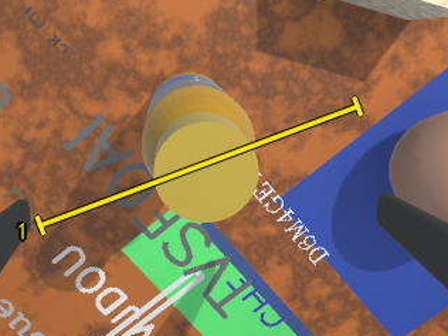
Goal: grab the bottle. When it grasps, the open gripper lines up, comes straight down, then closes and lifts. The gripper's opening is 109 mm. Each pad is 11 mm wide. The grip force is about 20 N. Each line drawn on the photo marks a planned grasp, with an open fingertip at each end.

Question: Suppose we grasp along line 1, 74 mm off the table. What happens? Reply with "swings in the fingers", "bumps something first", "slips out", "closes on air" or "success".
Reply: success
